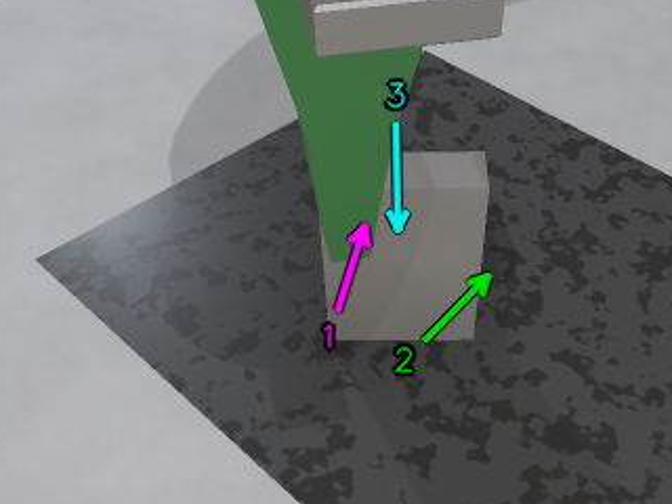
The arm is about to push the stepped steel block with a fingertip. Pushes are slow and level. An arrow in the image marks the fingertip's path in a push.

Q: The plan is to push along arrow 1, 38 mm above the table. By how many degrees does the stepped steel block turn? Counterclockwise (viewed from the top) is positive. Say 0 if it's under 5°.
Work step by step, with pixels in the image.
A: The push goes from (338, 309) to (364, 226).
In the image, it goes mostly up.
The center of mass is at (400, 244). Projected to the push's height, it's at (401, 205).
The push's line passes left of the center of mass.
Pushing up, left of the center of mass, turns it clockwise.
Answer: -18
